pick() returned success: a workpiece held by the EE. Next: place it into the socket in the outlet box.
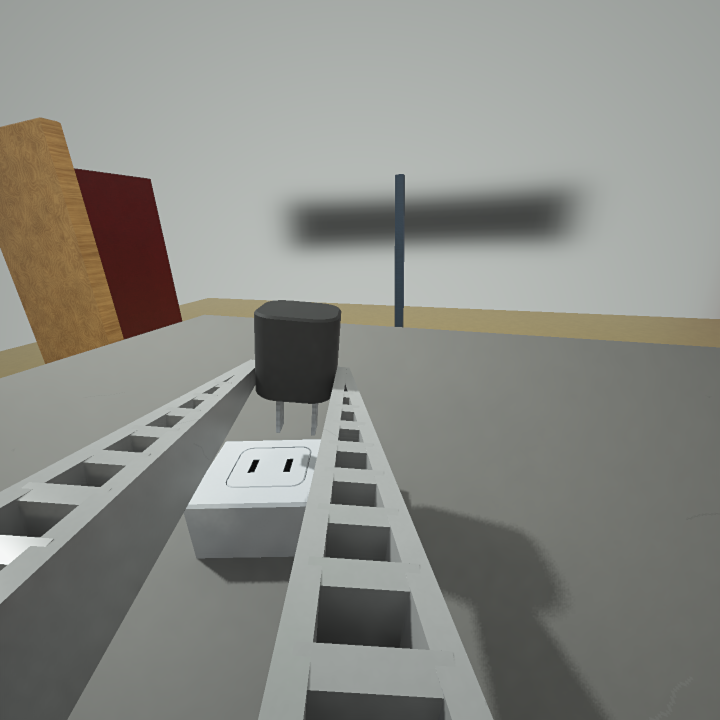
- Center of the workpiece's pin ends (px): [297, 430]
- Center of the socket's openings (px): [271, 465]
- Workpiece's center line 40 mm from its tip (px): [299, 326]
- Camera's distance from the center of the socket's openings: 13.3 cm
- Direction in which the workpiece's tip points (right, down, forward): [-0.08, 0.94, 0.34]
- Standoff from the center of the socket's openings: 10.3 mm
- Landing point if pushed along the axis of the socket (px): [299, 453]
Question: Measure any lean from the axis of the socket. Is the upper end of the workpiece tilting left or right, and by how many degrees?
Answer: Right, 7 degrees
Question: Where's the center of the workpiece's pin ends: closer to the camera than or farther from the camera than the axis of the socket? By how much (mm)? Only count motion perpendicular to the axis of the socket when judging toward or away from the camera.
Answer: Farther, 3.9 mm
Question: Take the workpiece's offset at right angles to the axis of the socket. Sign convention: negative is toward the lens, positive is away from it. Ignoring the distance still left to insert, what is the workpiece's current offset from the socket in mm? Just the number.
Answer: 3.9
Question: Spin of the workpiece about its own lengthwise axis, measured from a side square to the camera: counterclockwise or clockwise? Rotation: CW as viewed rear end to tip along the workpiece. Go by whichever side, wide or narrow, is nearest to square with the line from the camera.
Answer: Clockwise
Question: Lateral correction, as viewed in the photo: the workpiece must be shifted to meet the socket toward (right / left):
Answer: Left
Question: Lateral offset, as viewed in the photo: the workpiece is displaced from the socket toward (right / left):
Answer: Right
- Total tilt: 7°
